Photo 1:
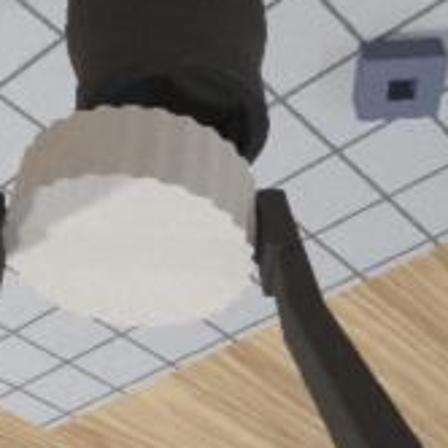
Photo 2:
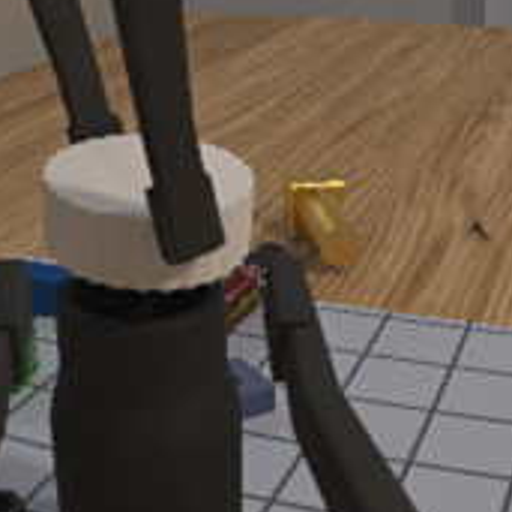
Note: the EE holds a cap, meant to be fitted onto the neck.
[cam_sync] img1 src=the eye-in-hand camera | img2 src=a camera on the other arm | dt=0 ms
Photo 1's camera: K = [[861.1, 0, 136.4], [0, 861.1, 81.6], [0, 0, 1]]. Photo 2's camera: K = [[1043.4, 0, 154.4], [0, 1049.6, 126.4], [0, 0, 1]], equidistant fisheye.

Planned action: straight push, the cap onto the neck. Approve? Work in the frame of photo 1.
Not yet. Swing the cap's back end 7 degrees right, pivoting on its leading end. Shift the cap 7.9 mm right and 0.9 mm away from the camera. Then slide it straight on.
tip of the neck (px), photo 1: [171, 134]
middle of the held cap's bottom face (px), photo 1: [136, 189]
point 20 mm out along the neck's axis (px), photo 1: [175, 203]
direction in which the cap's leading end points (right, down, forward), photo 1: [0.12, -0.68, 0.72]
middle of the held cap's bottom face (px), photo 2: [146, 239]
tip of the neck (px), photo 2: [139, 289]
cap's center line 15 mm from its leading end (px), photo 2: [148, 181]
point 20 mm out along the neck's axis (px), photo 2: [136, 215]
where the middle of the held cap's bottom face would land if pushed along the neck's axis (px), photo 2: [149, 302]
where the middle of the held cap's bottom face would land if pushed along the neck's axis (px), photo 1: [136, 133]
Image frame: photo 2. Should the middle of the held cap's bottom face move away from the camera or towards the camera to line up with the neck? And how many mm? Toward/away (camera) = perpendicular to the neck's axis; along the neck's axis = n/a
away, 7.7 mm
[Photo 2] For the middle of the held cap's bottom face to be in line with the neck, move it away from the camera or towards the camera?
away
